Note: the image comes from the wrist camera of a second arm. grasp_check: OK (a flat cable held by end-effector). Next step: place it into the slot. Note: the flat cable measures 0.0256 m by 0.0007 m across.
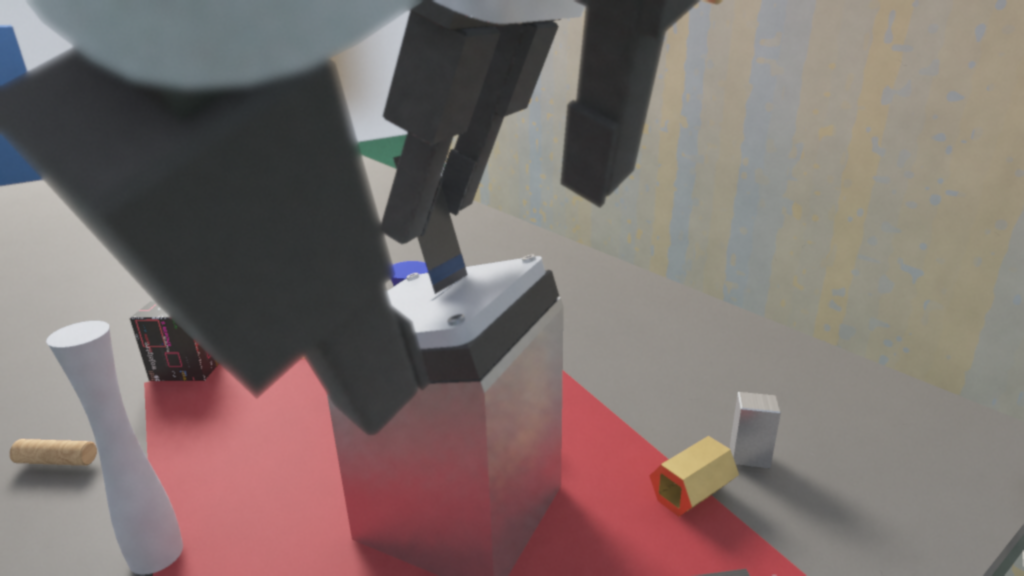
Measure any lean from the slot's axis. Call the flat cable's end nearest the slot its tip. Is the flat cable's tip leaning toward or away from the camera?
It's leaning toward the camera.

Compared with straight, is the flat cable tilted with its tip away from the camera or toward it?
It's tilted with its tip toward the camera.

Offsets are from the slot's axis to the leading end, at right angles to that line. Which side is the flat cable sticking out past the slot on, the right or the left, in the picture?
right

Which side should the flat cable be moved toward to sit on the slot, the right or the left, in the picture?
left

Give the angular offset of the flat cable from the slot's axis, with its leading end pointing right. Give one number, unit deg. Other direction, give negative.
-2

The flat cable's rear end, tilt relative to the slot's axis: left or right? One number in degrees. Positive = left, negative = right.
-2
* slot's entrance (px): (448, 288)
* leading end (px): (452, 284)
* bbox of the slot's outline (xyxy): [430, 276, 465, 300]
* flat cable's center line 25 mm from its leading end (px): (434, 227)
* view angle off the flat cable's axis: 79°
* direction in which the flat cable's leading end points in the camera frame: [0.26, 0.94, 0.22]
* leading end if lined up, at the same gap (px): (447, 285)
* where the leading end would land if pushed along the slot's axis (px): (452, 286)
